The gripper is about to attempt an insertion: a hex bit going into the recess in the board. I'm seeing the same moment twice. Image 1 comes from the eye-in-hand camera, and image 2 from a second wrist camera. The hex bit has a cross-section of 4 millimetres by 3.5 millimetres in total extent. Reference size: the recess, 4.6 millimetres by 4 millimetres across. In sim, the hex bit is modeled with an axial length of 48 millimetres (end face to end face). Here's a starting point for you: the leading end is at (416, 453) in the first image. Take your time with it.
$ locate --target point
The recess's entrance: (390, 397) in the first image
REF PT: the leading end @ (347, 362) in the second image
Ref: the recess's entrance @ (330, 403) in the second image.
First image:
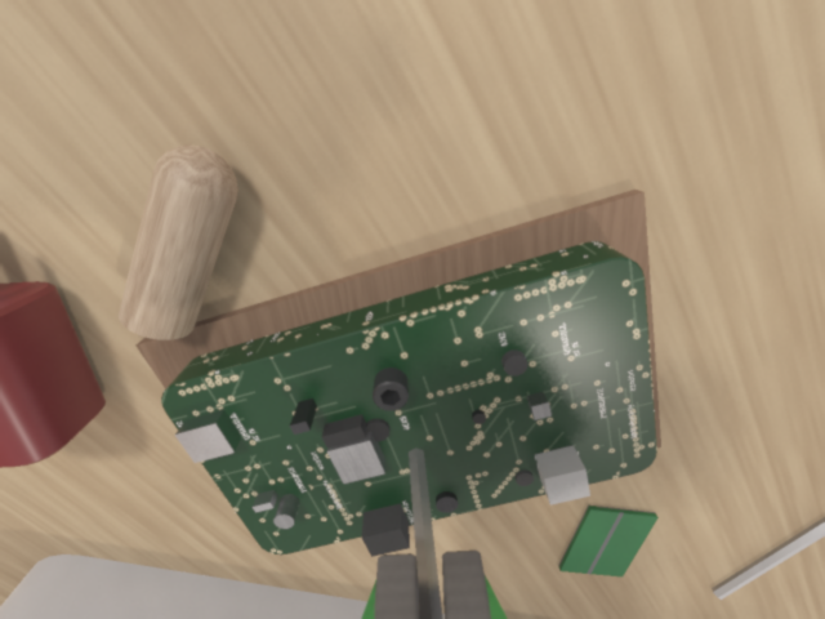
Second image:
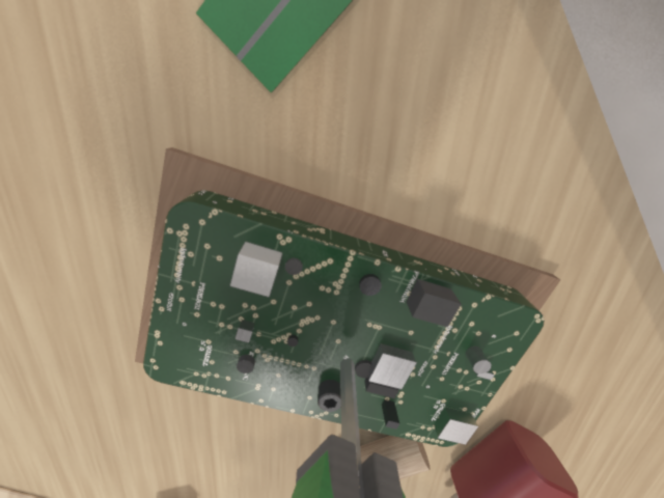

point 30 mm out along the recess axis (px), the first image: (384, 519)
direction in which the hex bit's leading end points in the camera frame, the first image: [-0.06, -0.42, 0.90]
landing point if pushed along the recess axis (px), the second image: (346, 362)
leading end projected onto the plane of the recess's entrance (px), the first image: (416, 453)
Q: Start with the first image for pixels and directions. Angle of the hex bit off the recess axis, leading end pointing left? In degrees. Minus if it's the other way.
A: 2
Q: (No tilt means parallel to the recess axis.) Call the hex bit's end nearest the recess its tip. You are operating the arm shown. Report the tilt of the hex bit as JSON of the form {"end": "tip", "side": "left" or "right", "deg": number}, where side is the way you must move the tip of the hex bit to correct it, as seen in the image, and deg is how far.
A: {"end": "tip", "side": "right", "deg": 2}
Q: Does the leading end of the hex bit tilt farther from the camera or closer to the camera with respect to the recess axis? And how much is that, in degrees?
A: 0 degrees
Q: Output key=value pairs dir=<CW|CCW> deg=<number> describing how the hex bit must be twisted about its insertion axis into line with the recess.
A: dir=CCW deg=14
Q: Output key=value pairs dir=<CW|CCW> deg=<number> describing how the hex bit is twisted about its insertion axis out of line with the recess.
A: dir=CW deg=14
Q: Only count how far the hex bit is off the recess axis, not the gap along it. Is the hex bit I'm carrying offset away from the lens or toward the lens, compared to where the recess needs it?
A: It's offset away from the lens.
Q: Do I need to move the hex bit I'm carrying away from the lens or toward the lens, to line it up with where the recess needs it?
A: I need to move it toward the lens.
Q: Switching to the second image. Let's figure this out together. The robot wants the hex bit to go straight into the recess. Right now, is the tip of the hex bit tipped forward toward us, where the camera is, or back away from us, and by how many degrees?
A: Back away from us, 2 degrees.
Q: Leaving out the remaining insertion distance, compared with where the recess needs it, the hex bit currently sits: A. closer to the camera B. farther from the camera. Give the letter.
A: A
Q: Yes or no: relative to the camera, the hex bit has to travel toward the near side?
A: No
